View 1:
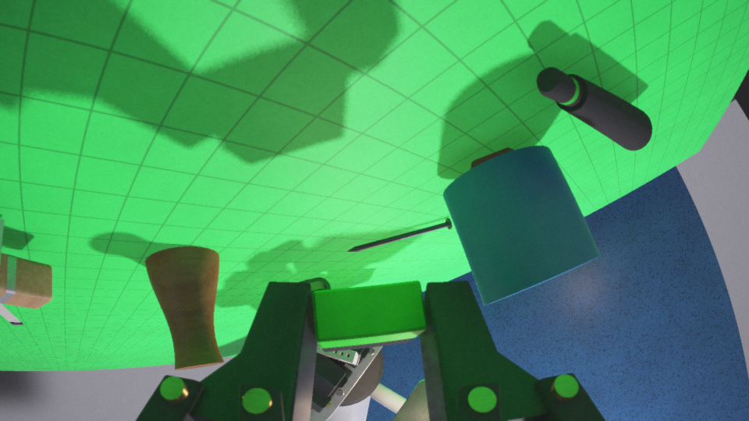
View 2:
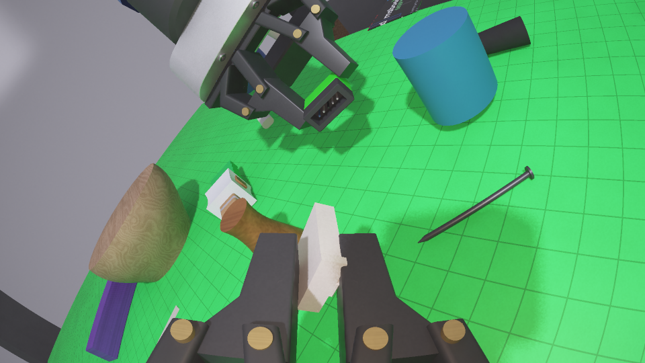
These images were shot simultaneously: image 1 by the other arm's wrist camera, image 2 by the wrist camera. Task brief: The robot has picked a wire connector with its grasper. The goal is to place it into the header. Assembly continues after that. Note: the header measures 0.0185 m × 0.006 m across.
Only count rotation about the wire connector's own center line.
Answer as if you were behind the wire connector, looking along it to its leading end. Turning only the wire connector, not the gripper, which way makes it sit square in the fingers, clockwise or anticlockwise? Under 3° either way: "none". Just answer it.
Anticlockwise
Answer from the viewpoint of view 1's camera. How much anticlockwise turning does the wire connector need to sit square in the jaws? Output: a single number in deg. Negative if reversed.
-18.7
